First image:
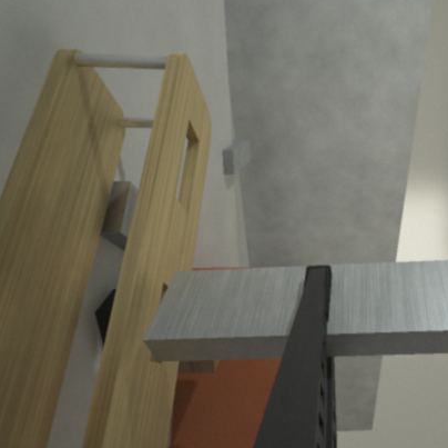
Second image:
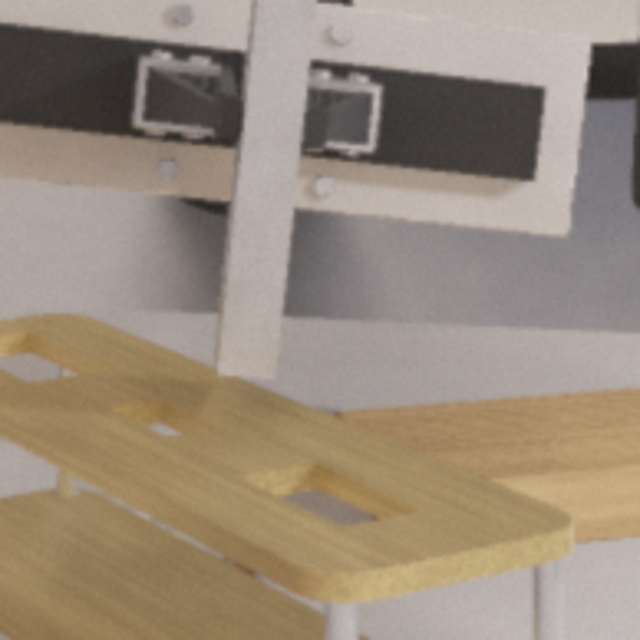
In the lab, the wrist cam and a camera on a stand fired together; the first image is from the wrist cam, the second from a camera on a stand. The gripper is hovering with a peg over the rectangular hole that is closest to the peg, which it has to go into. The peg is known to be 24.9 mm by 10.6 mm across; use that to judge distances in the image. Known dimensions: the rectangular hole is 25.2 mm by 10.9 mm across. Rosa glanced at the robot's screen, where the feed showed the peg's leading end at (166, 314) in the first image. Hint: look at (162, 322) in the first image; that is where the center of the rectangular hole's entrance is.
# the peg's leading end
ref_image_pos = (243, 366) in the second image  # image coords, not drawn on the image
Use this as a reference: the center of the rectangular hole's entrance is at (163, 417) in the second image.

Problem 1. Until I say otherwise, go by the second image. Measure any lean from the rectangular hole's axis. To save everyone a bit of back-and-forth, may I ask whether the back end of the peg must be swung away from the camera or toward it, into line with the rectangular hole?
Toward
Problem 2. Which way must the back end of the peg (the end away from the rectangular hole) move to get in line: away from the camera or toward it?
Toward it
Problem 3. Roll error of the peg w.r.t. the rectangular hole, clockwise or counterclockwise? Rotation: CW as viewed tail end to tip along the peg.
Clockwise
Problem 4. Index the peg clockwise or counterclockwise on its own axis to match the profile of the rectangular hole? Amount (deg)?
Counterclockwise, 26°
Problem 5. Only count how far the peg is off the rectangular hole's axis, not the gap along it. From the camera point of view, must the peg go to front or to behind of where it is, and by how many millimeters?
To front, 8.3 mm
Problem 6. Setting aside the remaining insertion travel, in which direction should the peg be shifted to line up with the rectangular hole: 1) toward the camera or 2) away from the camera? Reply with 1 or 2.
1
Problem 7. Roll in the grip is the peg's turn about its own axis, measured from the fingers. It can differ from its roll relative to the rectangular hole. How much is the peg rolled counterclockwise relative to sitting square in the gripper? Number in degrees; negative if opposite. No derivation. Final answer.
0
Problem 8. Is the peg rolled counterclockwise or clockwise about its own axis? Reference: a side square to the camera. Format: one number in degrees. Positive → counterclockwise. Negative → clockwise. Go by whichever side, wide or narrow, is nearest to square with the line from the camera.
3
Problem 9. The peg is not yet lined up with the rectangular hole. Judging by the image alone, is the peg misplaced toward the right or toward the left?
Toward the right
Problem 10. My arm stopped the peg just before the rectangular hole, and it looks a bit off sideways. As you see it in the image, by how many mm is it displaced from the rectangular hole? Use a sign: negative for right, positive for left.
-15.2 mm
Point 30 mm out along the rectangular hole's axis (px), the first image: (252, 321)
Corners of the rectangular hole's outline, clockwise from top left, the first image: (163, 282), (173, 290), (161, 364), (149, 360)
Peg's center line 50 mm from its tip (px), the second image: (272, 103)
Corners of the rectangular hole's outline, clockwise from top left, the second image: (106, 407), (159, 399), (221, 427), (166, 436)
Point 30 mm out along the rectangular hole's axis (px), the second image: (157, 258)
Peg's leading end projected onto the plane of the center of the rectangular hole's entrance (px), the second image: (244, 403)
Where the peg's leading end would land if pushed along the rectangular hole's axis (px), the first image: (142, 314)
